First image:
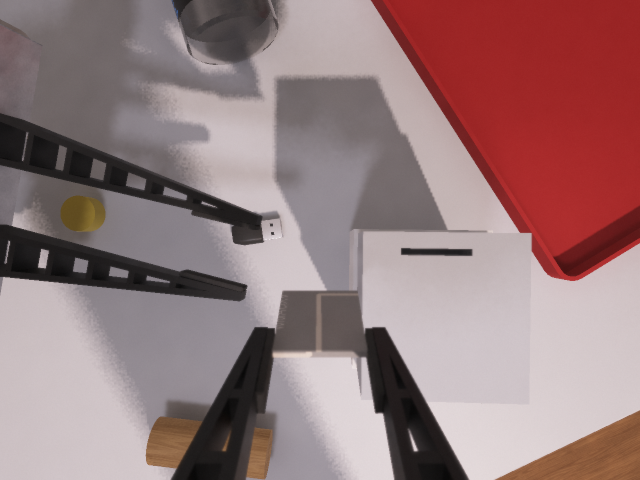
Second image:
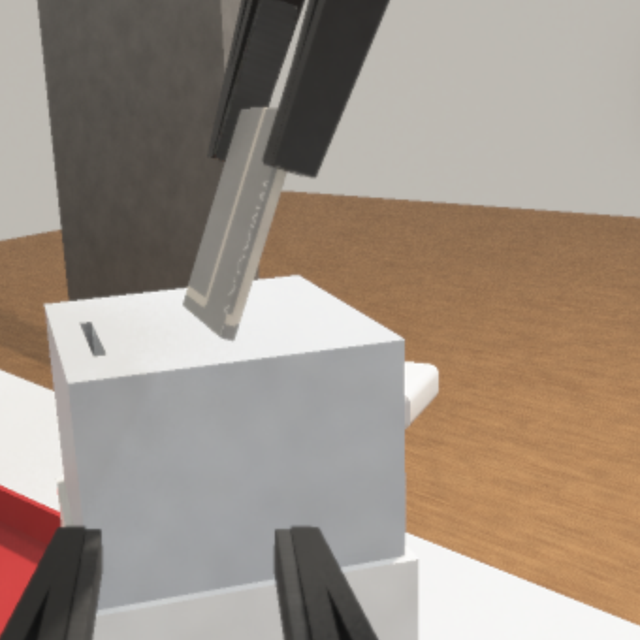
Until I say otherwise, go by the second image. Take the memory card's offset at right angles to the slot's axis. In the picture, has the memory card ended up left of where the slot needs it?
No

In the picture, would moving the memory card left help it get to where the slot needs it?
Yes

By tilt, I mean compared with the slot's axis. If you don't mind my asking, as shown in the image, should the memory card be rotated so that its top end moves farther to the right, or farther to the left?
Its top end should move 21° farther to the left.

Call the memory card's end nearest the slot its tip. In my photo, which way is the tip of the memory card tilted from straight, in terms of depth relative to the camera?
Toward the camera

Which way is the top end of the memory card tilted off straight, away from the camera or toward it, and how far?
Away from the camera, 6 degrees

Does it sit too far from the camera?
No.

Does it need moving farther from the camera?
Yes.
